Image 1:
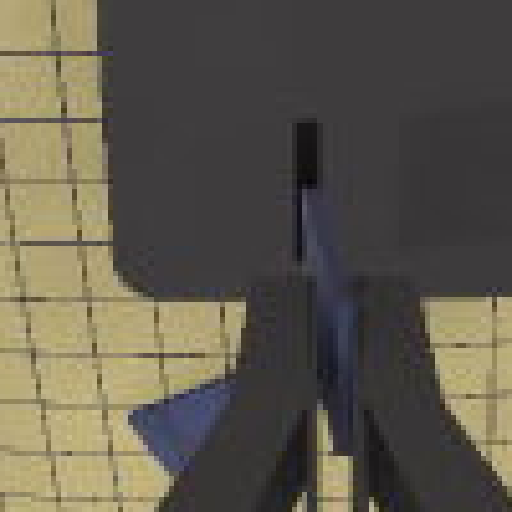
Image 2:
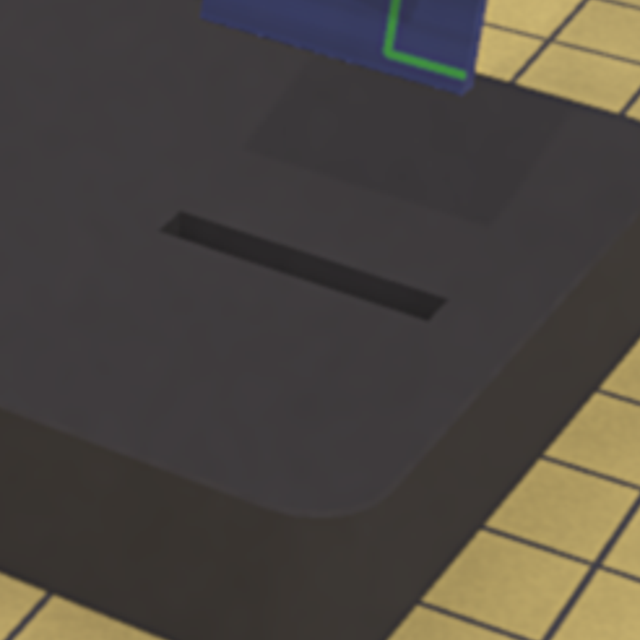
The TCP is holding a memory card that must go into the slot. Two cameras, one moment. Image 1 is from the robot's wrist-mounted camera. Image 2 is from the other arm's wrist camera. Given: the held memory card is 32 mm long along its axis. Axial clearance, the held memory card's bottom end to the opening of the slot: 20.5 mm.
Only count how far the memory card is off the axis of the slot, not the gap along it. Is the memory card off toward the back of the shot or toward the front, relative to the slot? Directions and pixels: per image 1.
Toward the back
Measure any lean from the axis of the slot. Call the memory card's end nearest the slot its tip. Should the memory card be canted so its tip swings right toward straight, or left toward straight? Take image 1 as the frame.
Right
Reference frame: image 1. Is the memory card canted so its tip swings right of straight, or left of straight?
Left
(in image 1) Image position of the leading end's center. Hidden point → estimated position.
(310, 260)
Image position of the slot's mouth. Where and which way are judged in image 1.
(306, 193)
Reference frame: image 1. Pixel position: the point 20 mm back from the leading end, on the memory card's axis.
(330, 333)
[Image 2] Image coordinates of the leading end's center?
(333, 54)
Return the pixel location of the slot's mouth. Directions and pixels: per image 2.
(300, 264)
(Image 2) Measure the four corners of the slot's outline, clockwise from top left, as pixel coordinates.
(157, 231), (180, 211), (449, 299), (427, 321)
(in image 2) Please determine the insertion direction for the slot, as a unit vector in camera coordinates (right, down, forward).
[0.01, 0.83, 0.56]
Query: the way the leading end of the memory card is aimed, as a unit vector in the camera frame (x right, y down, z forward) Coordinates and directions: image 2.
[-0.07, 0.89, 0.46]
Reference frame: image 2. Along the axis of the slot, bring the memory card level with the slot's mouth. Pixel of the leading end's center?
(313, 263)
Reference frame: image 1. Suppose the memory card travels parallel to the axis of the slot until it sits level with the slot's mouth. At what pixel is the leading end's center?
(311, 197)
